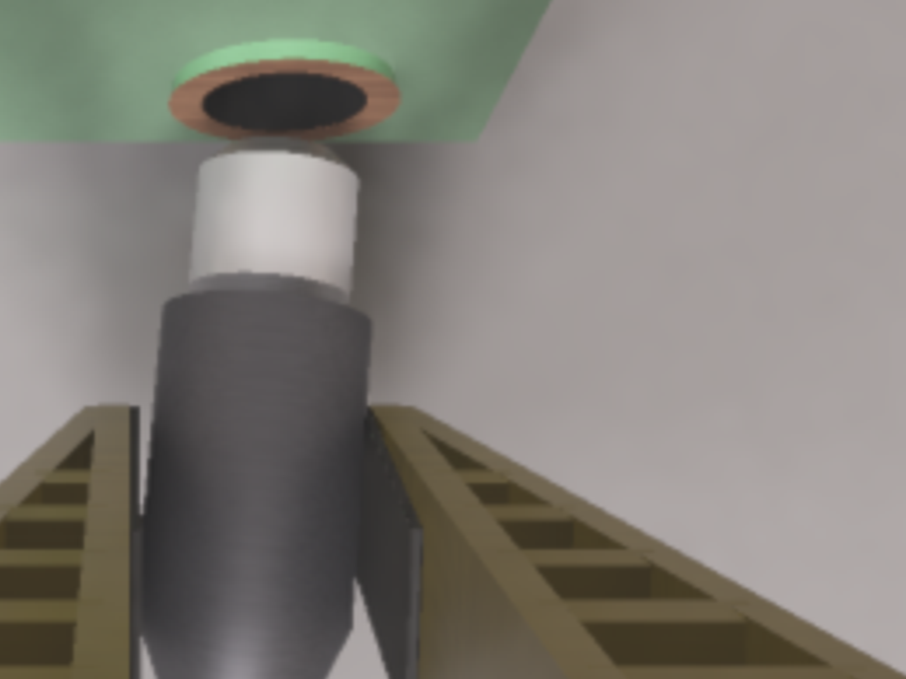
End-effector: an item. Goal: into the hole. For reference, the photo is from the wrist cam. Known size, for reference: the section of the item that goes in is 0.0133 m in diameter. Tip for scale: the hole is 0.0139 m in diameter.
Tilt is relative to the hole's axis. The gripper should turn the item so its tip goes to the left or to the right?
So the tip goes to the left.
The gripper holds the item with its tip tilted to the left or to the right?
The tip is tilted to the right.
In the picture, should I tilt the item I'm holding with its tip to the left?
Yes
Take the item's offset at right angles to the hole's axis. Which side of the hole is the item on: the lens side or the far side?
the far side
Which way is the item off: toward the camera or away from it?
Away from the camera, 2.0 mm.
